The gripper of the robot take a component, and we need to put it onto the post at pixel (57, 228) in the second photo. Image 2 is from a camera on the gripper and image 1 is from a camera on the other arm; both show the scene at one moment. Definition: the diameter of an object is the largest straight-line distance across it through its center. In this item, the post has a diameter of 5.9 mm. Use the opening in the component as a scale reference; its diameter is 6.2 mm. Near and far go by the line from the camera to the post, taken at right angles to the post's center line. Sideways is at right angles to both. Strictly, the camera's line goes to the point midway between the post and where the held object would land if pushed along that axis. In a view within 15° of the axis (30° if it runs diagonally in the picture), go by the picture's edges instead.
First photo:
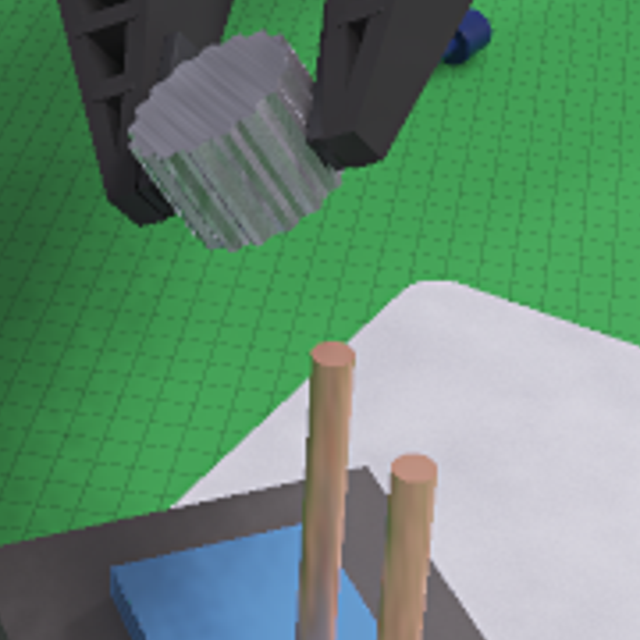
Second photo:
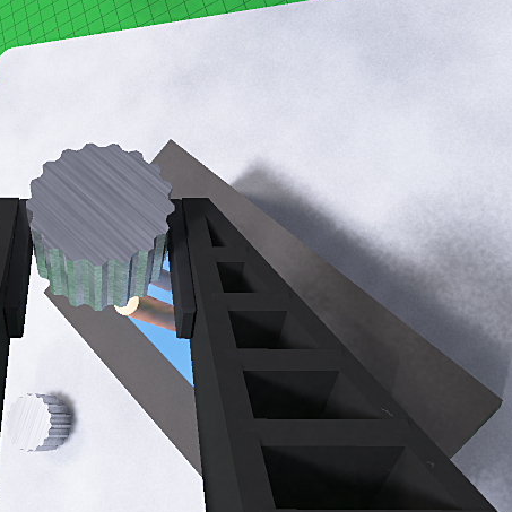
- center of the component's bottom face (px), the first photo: (273, 186)
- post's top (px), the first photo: (414, 467)
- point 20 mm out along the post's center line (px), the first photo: (426, 333)
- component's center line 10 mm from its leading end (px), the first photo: (232, 128)
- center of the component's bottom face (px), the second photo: (100, 250)
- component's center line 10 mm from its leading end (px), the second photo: (100, 220)
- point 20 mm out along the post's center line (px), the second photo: (5, 204)
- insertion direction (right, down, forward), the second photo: [0.49, 0.27, 0.83]
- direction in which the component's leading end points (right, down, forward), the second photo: [0.00, 0.54, 0.84]
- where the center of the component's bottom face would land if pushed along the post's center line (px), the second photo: (160, 278)
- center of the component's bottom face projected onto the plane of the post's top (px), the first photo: (265, 354)
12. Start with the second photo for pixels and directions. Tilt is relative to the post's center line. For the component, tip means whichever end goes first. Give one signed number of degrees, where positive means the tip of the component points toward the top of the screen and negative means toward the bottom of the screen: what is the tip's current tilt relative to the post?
-27
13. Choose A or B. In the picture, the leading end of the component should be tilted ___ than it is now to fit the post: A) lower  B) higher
B
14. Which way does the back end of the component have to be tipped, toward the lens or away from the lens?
Away from the lens
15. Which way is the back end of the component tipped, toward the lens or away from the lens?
Toward the lens
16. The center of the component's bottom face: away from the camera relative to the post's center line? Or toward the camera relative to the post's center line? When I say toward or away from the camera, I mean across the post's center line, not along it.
toward
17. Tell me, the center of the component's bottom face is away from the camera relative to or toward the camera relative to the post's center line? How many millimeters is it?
29.9 mm toward
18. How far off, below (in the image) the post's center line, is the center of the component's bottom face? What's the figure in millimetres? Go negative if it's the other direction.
0.2
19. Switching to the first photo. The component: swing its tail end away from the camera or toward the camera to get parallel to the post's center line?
away
